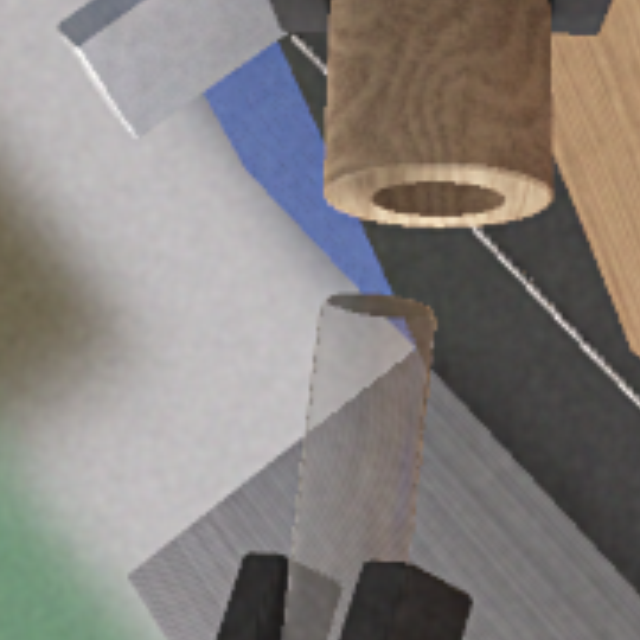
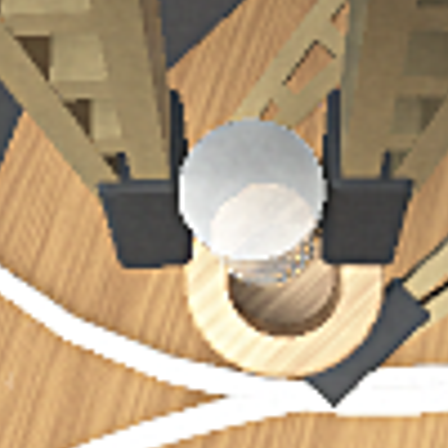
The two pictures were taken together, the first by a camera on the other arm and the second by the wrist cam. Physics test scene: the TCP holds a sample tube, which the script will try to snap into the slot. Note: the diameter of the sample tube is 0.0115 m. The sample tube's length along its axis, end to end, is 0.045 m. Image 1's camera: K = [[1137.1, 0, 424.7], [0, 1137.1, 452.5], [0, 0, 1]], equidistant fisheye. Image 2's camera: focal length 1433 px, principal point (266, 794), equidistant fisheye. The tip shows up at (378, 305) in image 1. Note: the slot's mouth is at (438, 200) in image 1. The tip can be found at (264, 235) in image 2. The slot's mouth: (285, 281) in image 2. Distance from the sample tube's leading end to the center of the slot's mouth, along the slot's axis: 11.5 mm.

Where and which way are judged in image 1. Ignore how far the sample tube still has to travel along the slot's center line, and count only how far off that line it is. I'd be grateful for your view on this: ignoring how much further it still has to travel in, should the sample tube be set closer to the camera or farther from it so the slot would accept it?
farther
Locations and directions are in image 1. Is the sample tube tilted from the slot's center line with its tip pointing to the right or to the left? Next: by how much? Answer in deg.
right, 5°
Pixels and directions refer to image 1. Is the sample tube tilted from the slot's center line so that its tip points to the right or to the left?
right
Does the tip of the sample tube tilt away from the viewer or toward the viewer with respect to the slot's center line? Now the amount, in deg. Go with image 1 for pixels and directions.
away, 3°
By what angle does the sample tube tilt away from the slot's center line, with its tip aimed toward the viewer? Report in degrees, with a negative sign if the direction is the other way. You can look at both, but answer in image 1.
-3
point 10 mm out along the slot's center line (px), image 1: (437, 296)
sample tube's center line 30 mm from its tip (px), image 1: (344, 612)
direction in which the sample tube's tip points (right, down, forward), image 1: [0.10, -0.99, 0.10]
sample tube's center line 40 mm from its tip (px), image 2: (253, 196)
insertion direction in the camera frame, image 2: [-0.01, -0.40, 0.92]
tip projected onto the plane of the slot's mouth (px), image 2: (264, 233)
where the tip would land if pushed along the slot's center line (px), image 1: (380, 193)
